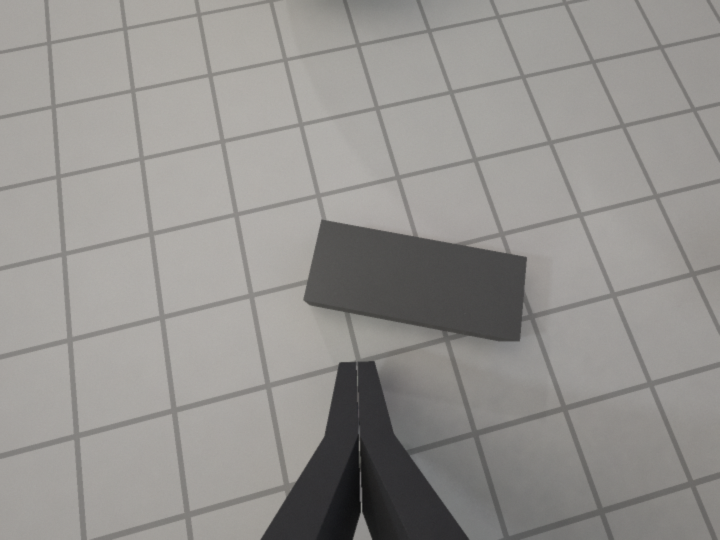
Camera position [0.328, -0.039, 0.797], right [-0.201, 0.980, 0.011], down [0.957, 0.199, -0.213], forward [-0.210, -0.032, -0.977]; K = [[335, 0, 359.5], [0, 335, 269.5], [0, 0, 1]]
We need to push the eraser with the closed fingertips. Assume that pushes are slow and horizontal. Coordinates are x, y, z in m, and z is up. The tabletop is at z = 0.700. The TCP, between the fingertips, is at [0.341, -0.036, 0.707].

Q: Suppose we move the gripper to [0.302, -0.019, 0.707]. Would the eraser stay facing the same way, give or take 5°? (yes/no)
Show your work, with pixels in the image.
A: The push goes from [357, 395] to [448, 263].
In the image, it goes mostly up.
The center of mass is at [413, 282].
The push's line passes right of the center of mass.
Pushing up, right of the center of mass, turns it counterclockwise.
Answer: no

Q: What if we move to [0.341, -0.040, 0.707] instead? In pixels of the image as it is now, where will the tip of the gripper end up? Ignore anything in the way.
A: [344, 393]

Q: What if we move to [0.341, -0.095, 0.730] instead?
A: [63, 350]
